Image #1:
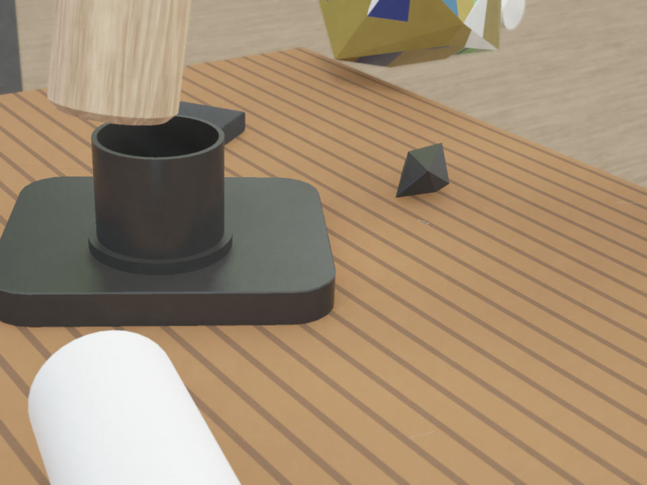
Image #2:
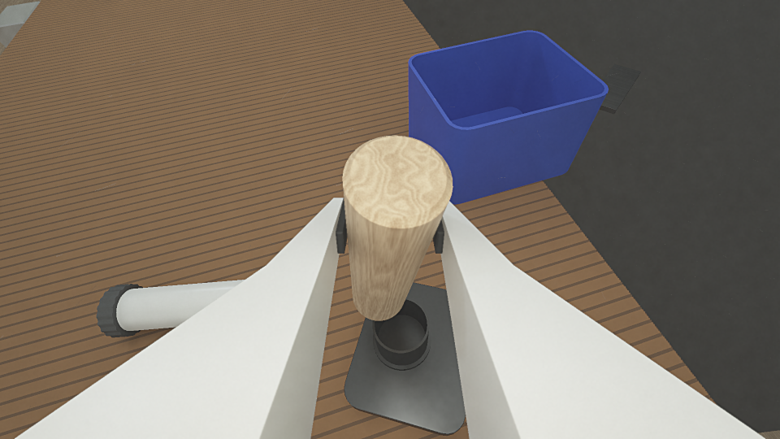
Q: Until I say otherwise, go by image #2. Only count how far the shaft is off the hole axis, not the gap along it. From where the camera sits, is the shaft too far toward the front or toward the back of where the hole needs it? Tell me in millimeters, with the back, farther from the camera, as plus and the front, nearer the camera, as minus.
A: +13.5 mm
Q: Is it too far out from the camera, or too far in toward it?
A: Too far out from the camera, 13.5 mm.
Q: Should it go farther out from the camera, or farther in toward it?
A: Farther in toward the camera, 13.5 mm.
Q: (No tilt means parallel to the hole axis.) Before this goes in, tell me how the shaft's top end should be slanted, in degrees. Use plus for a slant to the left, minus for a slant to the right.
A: +6°
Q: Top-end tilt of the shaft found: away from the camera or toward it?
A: The top end is tilted 10° toward the camera.
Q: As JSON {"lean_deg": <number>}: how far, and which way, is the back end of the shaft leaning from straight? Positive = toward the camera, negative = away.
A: {"lean_deg": 10}
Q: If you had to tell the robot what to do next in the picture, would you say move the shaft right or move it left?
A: I'd say move it right.
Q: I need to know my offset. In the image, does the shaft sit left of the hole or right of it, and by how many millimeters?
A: Left of it, 9.8 mm
